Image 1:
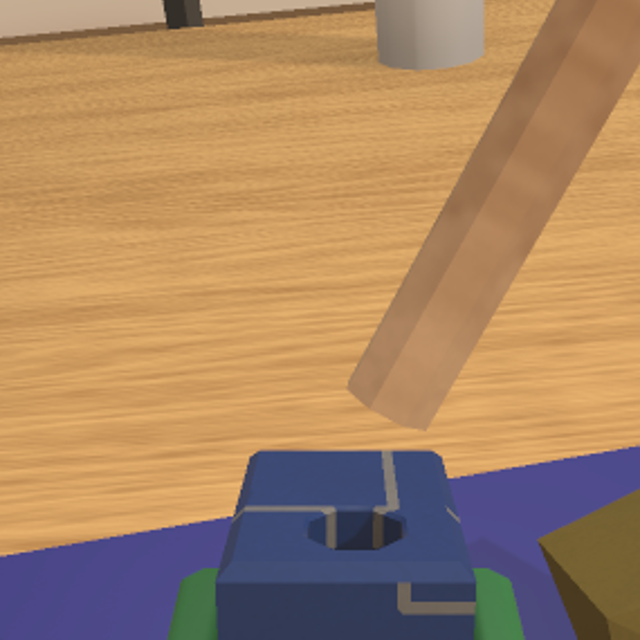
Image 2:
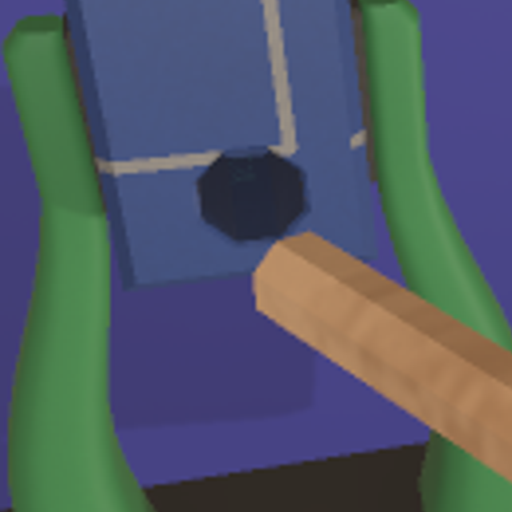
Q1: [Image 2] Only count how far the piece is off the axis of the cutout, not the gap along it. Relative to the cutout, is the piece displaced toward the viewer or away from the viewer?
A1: Away from the viewer

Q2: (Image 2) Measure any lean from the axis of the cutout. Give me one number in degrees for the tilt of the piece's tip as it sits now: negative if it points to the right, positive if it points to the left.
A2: +28°

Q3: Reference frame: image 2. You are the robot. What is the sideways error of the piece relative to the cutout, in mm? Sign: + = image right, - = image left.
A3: +2.7 mm
